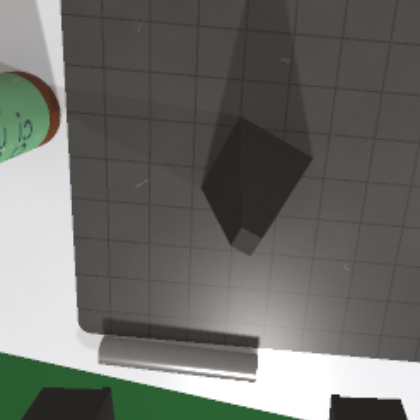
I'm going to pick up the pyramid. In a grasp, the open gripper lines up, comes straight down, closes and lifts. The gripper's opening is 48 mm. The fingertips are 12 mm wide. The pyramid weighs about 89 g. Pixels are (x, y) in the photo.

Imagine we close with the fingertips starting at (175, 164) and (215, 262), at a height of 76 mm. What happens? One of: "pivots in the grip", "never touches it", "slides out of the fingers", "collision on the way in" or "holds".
never touches it
